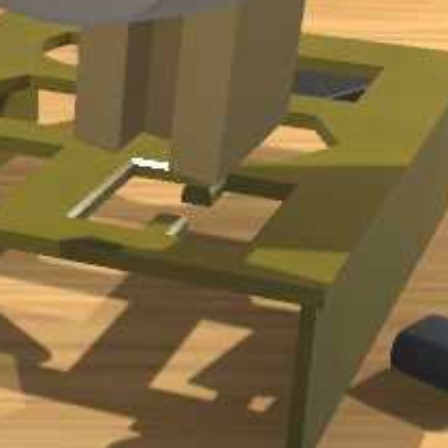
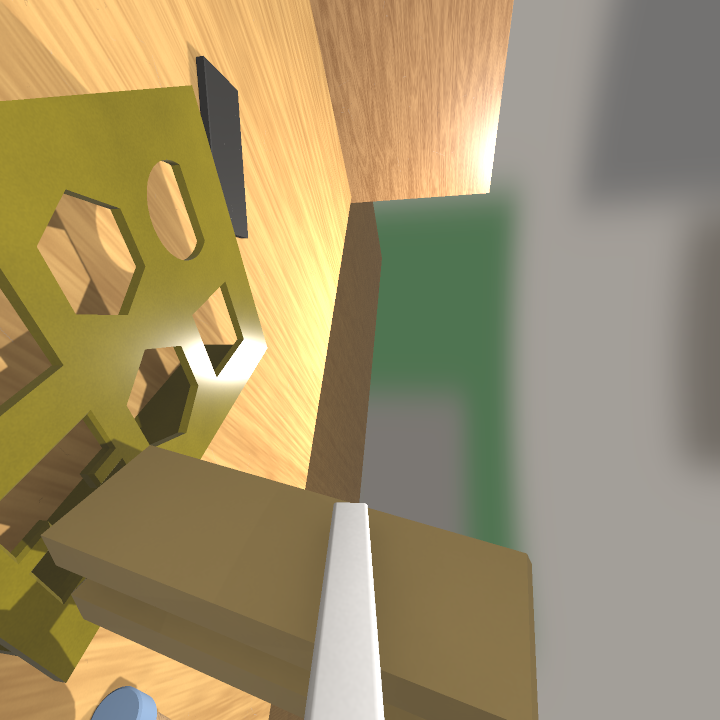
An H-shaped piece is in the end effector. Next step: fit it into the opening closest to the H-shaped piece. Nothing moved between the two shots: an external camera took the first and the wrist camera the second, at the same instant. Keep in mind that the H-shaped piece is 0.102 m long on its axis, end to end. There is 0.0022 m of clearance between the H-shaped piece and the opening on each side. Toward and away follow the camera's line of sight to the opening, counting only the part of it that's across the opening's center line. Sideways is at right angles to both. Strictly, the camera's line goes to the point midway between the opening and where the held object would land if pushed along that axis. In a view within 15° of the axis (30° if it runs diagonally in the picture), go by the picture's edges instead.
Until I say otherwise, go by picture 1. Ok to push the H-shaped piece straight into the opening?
No. Swing the H-shaped piece's rear end 2.3° left and 11.0° farther from the camera, pivoting on its tip. Twist it 8.4° counterclockwise, as seen from its rear end. Shift the H-shaped piece 1.8 mm right and 5.4 mm farther from the camera. Then slide it straight in.
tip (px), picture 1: (180, 132)
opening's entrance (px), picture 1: (185, 200)
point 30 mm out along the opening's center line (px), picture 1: (194, 58)
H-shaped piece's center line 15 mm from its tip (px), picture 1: (188, 64)
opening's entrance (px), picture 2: (77, 503)
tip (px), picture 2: (114, 526)
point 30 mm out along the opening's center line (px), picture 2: (172, 511)
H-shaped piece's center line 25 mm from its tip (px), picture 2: (194, 554)
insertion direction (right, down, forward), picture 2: [-0.98, 0.00, 0.19]
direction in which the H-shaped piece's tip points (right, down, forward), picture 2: [-0.95, -0.18, 0.27]
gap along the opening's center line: 16.3 mm
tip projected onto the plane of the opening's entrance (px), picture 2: (62, 521)
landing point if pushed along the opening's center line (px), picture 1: (176, 209)

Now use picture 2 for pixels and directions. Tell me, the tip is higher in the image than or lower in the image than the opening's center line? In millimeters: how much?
4.8 mm lower

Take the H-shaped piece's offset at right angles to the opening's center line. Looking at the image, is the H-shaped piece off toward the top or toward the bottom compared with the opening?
It's off toward the bottom of the image.
